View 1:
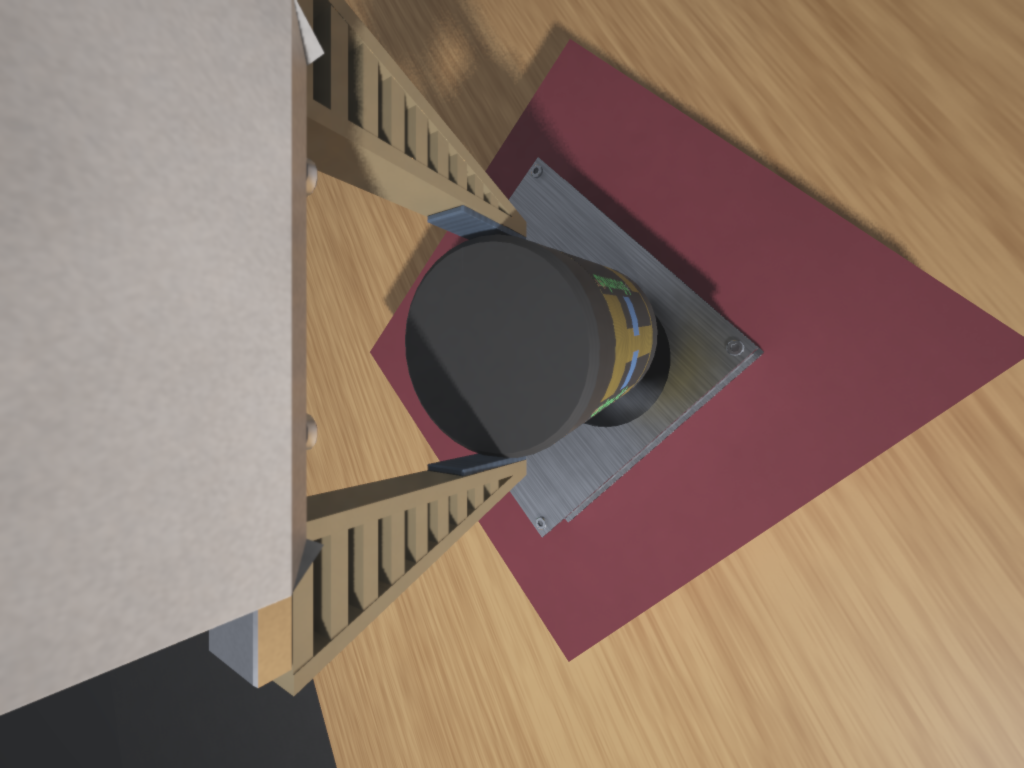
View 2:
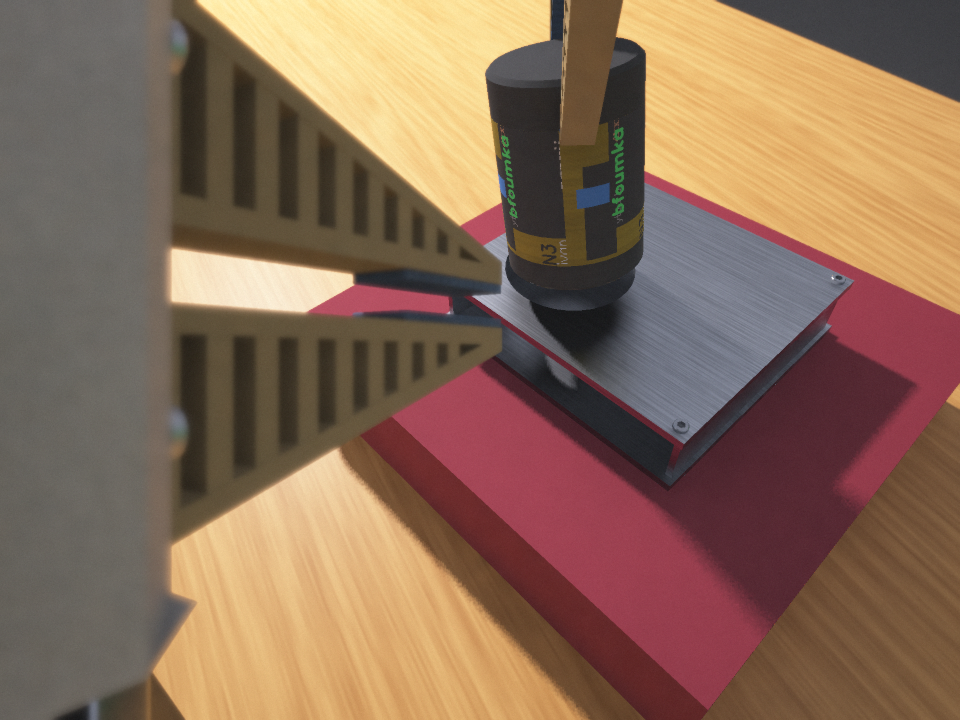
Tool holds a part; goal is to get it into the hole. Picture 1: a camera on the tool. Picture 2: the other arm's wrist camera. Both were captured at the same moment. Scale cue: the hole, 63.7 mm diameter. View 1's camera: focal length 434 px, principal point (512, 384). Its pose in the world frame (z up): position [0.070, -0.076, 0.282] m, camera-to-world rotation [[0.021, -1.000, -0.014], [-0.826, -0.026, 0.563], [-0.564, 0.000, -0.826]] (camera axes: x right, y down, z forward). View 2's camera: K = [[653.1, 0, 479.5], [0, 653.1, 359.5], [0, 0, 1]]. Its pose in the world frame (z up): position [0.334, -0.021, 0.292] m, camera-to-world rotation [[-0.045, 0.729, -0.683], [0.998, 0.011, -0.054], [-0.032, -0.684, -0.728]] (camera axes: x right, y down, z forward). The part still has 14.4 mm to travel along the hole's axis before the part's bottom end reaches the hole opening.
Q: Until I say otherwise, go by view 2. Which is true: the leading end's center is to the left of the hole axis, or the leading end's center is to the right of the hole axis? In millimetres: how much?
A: 2.3 mm right
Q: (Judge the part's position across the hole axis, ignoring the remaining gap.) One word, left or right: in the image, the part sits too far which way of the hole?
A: right
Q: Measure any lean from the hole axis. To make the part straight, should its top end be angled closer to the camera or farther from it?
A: It should be angled closer to the camera.
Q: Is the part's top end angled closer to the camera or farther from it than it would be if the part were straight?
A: It's angled farther from the camera.
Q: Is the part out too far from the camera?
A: No
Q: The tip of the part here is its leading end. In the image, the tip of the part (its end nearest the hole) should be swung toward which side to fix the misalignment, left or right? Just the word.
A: left
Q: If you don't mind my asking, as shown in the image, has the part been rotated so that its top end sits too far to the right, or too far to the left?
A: Its top end sits 8° too far to the left.
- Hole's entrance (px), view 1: (601, 360)
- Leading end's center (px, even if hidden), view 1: (587, 336)
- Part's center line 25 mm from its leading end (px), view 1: (567, 338)
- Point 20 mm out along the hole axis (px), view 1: (583, 358)
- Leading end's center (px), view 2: (575, 256)
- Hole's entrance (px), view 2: (569, 266)
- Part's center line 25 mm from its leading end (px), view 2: (572, 207)
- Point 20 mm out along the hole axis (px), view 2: (572, 233)
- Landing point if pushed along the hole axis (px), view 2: (573, 280)
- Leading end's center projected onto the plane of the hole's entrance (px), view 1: (599, 338)
